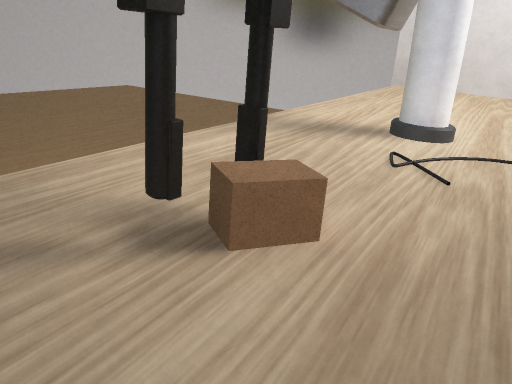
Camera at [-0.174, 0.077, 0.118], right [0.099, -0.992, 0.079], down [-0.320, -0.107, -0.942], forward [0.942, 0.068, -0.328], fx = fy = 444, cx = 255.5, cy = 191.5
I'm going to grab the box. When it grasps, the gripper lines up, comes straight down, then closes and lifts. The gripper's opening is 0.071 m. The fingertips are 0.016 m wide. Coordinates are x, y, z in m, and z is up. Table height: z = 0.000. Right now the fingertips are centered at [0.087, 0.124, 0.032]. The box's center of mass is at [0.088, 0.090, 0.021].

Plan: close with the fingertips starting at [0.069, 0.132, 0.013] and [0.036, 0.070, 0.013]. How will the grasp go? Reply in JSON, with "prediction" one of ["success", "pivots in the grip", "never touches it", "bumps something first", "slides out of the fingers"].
{"prediction": "slides out of the fingers"}
